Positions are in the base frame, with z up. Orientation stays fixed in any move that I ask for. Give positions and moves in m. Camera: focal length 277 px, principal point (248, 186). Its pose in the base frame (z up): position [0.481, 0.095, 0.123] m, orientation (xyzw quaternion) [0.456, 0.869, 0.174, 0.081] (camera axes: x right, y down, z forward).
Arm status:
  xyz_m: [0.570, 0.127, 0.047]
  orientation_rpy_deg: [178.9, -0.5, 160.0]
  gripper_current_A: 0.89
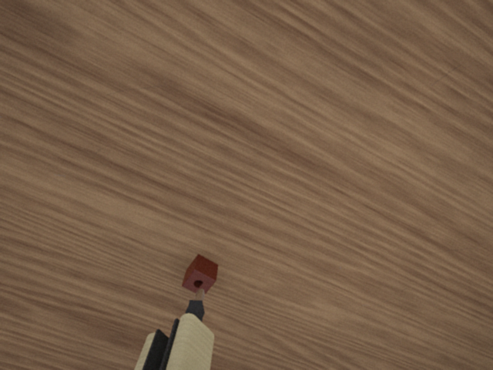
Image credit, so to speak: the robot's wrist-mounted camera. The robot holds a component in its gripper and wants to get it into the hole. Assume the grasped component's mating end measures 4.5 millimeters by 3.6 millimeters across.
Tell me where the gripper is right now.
[0.570, 0.127, 0.047]
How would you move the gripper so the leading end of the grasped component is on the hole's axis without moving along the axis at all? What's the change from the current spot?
[0.006, 0.000, 0.000]
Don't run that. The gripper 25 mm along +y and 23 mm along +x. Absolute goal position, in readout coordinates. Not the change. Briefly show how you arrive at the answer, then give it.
Now at [0.570, 0.127, 0.047]
Move by [0.023, 0.025, 0.000]
x: 0.570 + 0.023 = 0.593
y: 0.127 + 0.025 = 0.152
z: 0.047 + 0.000 = 0.047
Answer: [0.593, 0.152, 0.047]
